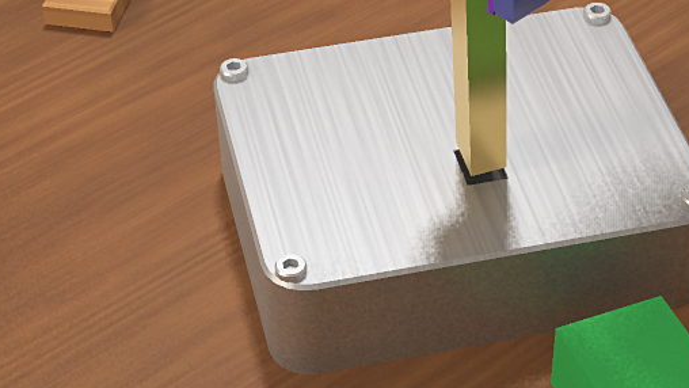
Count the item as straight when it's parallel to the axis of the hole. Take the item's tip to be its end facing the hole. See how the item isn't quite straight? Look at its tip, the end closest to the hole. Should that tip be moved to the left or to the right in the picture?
Left
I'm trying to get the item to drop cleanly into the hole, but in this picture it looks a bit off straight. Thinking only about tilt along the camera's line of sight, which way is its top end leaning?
Toward the camera
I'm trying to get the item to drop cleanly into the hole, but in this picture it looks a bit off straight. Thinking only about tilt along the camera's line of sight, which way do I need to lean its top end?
Away from the camera
